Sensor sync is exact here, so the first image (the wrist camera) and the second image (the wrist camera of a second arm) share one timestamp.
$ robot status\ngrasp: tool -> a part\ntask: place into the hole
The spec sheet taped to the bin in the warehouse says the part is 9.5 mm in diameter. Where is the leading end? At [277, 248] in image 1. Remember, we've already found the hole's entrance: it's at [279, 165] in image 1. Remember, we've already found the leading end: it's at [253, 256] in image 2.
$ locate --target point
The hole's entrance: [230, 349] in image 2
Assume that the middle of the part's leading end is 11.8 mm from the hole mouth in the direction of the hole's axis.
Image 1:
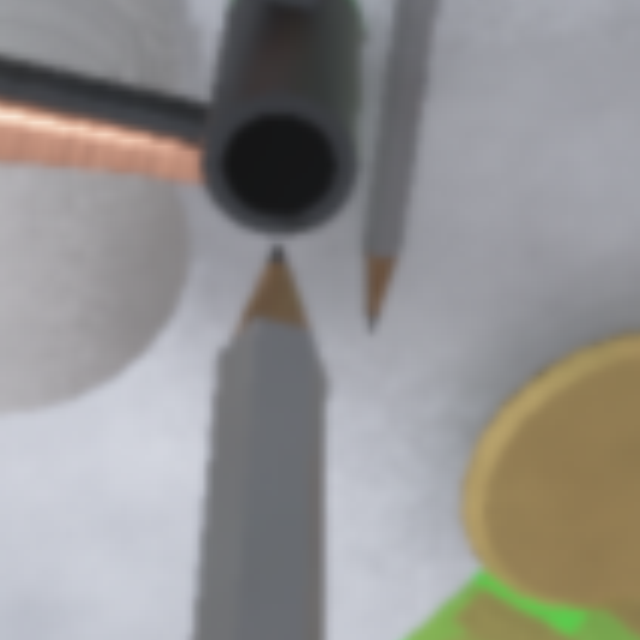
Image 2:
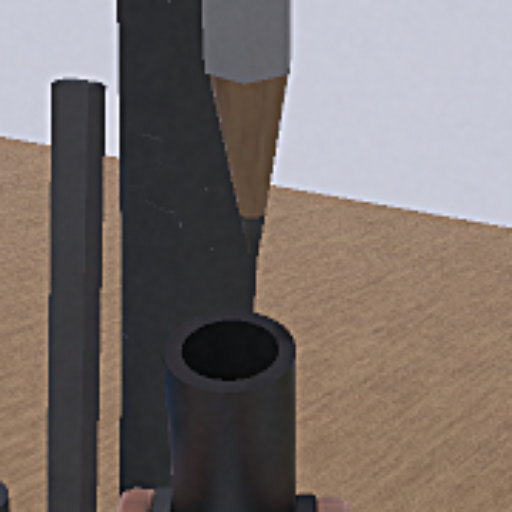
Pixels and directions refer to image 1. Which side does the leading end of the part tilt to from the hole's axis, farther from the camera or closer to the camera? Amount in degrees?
0°
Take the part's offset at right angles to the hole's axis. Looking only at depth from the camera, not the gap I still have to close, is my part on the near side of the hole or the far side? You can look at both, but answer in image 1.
It's on the far side.
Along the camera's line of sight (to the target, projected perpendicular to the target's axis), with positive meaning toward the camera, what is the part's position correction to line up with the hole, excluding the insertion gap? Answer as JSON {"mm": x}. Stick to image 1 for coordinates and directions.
{"mm": 2.9}
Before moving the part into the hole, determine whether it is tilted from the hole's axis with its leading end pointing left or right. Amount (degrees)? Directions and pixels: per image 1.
Left, 1°
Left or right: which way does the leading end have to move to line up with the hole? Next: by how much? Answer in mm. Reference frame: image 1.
Left, 0.7 mm
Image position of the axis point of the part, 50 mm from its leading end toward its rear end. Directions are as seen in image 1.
[263, 539]
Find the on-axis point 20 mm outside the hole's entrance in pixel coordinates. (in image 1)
[269, 259]
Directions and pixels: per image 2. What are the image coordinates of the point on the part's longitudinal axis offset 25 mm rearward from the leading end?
[248, 40]
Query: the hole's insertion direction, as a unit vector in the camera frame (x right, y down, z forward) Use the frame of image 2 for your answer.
[0.02, 0.86, 0.52]
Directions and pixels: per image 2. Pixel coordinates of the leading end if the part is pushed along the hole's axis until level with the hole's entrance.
[255, 344]
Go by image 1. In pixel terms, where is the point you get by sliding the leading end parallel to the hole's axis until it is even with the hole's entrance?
[283, 194]
